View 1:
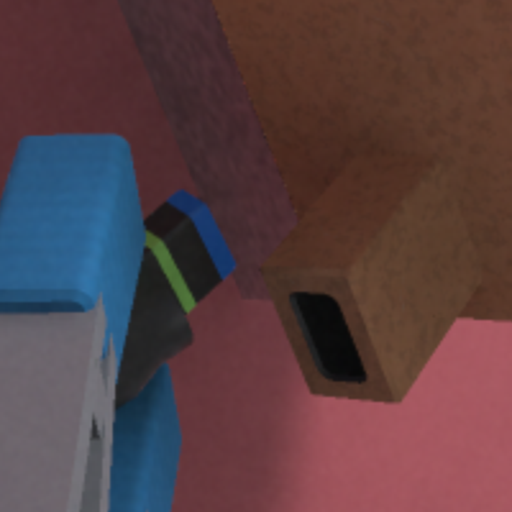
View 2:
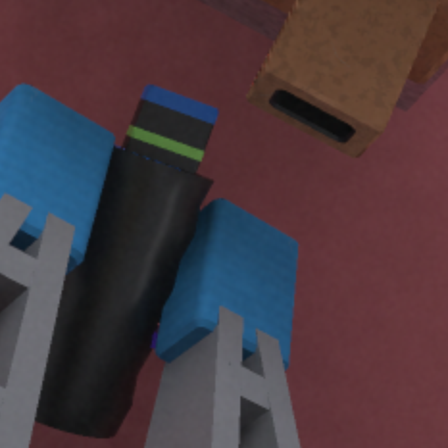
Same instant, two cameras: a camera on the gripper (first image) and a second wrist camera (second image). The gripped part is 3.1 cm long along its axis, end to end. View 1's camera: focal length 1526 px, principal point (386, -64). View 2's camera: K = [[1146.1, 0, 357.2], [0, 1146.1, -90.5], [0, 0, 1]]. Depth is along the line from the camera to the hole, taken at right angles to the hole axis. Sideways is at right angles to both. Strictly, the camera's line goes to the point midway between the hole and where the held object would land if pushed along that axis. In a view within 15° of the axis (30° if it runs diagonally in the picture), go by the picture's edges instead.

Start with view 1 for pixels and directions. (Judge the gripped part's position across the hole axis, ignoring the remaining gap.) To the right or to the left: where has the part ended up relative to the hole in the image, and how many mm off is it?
To the left, 12 mm
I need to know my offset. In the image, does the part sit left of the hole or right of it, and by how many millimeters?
Left of it, 12 mm
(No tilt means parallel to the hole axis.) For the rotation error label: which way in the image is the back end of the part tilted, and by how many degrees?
Left, 7°
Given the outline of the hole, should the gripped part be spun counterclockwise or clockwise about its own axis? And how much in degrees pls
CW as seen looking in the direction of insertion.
counterclockwise, 11 deg
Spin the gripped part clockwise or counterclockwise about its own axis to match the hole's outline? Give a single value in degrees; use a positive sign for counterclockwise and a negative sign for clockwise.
11
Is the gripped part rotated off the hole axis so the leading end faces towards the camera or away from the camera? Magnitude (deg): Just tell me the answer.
towards, 22 deg
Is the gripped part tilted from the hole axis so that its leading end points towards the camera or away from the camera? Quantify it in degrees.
towards, 22 deg
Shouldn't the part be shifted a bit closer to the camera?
No
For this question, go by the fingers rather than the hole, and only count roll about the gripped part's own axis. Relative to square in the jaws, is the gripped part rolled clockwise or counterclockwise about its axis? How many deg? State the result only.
counterclockwise, 9 deg
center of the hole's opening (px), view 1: (328, 337)
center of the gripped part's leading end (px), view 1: (209, 227)
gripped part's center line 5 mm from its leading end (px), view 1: (160, 271)
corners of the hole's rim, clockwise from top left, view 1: (290, 295), (332, 297), (365, 380), (323, 376)
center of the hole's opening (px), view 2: (311, 116)
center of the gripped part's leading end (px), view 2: (182, 96)
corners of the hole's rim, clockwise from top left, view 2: (280, 89), (354, 128), (341, 142), (270, 104)
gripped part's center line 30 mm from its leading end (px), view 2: (66, 402)
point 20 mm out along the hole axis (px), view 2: (220, 307)
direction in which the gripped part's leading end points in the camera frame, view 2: [0.33, -0.92, 0.23]
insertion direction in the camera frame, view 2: [0.37, -0.73, 0.57]
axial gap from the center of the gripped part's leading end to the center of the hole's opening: 2 mm
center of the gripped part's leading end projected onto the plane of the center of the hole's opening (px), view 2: (193, 77)
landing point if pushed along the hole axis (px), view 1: (225, 209)
